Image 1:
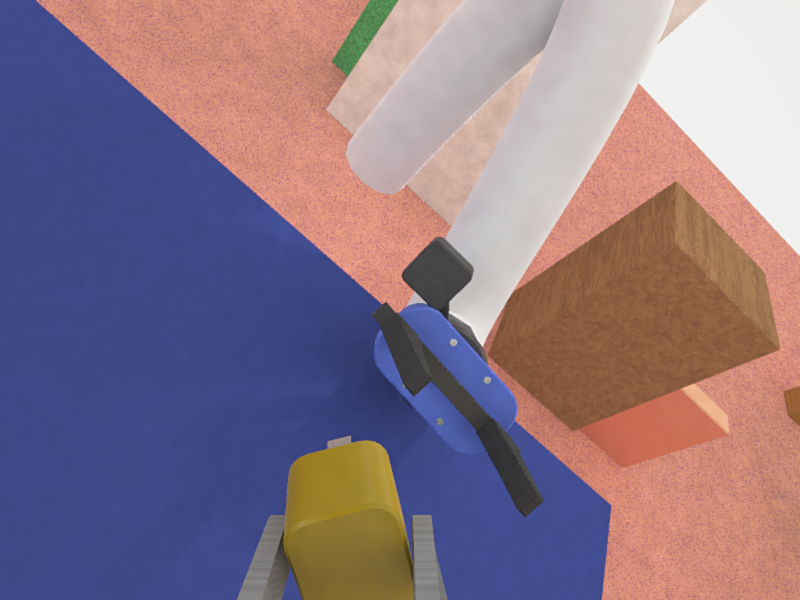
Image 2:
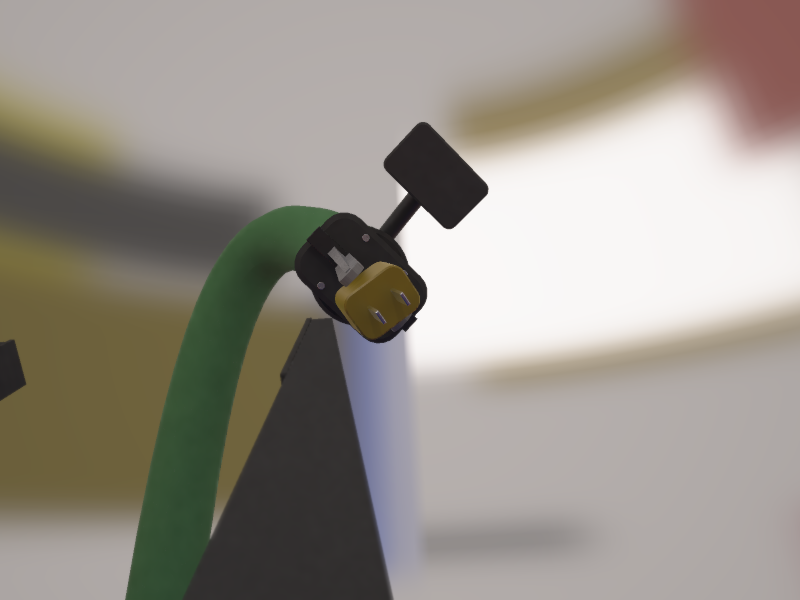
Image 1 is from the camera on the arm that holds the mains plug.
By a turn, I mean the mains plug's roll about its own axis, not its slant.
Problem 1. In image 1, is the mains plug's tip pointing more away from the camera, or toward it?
away

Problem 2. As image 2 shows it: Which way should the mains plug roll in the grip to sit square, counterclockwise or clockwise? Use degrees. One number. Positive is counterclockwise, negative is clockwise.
+11.1
